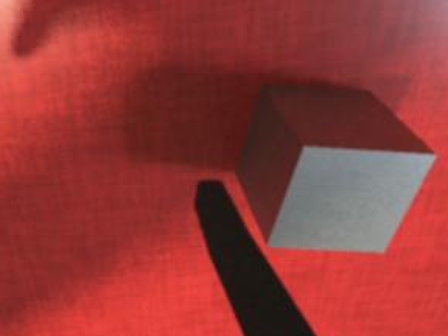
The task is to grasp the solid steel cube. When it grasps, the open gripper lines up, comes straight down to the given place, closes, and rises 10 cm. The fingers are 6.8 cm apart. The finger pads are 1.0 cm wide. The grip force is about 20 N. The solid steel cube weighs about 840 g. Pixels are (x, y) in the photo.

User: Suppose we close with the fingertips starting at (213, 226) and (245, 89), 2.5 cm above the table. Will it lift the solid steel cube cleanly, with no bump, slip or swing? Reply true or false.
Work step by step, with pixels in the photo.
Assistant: Way in: clear.
Between the pads: nothing. They close 0.9 cm to the side of it.
Answer: false
